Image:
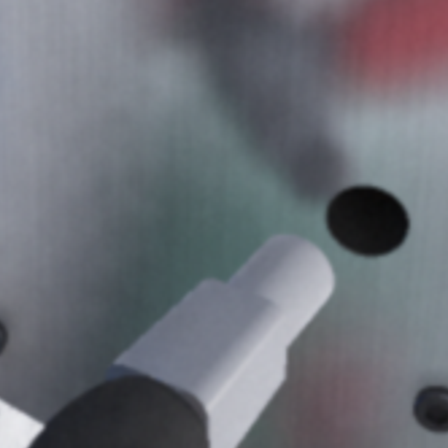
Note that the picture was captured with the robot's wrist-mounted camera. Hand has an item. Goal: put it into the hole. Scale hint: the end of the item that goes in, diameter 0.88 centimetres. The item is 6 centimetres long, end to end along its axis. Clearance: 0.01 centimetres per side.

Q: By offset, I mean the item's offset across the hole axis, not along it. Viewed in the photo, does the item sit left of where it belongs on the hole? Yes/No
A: Yes

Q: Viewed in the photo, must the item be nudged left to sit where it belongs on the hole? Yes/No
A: No

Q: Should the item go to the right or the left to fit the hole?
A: It should go to the right.

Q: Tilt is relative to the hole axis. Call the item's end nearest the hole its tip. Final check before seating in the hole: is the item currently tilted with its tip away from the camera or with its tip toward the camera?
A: It is tilted with its tip 6° toward the camera.

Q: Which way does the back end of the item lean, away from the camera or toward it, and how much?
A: Away from the camera, 6 degrees.

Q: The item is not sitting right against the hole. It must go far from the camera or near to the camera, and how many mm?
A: Near to the camera, by 1.4 mm.

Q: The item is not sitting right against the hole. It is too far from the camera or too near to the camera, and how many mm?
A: Too far from the camera, by 1.4 mm.

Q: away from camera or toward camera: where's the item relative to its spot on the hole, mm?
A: away from camera, 1.4 mm

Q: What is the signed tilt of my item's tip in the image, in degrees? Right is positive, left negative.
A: 18°

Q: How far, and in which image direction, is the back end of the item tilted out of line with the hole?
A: 18° to the left
